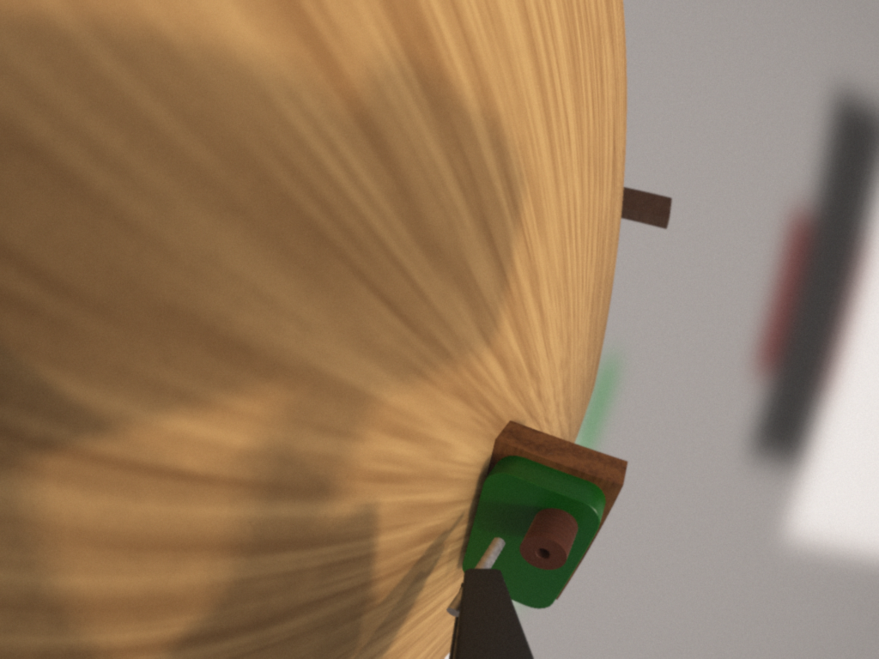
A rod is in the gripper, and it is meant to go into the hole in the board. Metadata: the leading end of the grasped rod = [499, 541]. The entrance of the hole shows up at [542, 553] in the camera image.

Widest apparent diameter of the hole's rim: 14 px
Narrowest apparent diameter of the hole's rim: 9 px
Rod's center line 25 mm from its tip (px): [462, 599]
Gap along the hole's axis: 2.1 mm
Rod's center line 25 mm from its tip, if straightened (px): [462, 599]
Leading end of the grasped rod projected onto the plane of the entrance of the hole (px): [501, 537]

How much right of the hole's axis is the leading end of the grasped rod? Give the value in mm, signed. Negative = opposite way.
-14.2
